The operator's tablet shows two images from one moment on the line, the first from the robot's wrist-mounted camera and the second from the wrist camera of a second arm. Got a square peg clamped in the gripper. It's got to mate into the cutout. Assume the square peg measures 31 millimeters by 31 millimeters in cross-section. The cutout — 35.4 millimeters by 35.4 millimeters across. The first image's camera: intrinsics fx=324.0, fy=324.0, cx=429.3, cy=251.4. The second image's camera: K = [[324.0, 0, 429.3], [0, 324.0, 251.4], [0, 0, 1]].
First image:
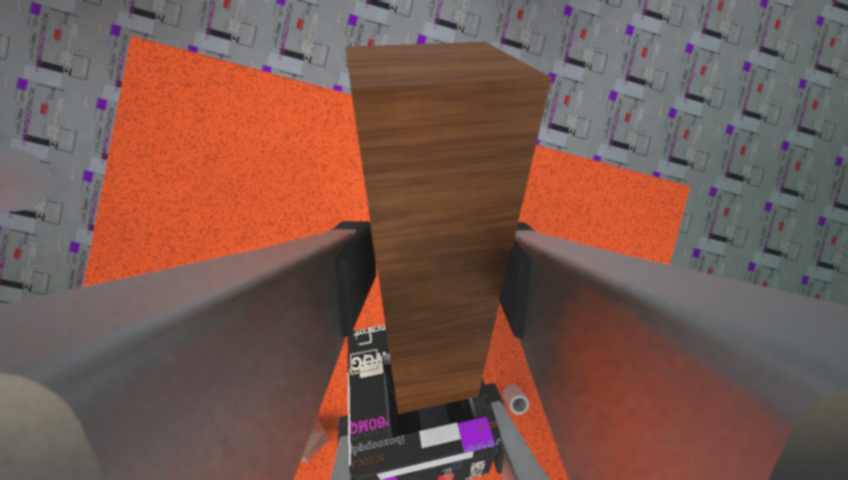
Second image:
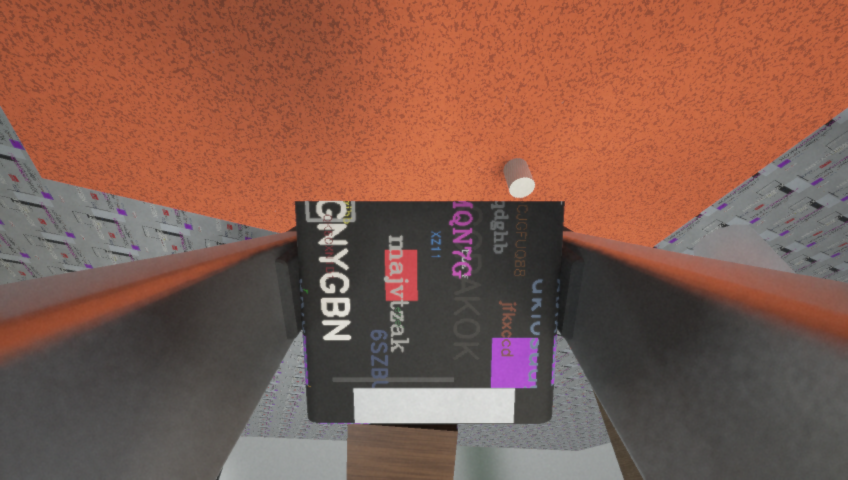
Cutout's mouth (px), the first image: [425, 384]
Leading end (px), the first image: [430, 367]
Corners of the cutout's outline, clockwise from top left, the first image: [381, 355], [455, 340], [477, 418], [389, 438]
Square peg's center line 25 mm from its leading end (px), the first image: [430, 332]
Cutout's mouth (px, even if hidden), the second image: [416, 365]
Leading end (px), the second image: [407, 393]
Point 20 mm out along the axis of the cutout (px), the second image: [416, 423]
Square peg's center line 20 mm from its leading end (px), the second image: [404, 446]
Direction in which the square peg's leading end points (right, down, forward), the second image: [0.07, -0.98, -0.19]
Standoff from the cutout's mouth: 10.7 mm
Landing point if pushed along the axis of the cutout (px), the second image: [407, 362]
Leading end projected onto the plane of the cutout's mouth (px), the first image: [431, 378]
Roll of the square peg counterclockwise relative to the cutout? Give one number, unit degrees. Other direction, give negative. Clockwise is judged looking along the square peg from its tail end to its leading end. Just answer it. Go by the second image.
1.4
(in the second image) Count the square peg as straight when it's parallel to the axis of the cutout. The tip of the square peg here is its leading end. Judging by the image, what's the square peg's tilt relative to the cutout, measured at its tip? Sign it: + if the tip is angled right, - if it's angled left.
3.7°
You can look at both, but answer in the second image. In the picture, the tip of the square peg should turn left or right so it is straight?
left
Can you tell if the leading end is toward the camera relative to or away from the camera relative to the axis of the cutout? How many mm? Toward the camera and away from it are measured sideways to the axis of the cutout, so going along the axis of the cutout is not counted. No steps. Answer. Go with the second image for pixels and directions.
2.1 mm away
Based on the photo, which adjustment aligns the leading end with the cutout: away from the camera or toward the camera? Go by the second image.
Toward
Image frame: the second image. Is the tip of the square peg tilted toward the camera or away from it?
toward
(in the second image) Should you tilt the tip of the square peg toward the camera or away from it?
away
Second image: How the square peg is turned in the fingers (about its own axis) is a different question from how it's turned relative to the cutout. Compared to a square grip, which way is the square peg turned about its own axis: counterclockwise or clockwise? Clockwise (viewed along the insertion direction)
Counterclockwise
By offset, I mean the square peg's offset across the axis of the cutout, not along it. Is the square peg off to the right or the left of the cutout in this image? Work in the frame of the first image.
The right
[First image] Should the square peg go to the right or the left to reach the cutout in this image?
The left
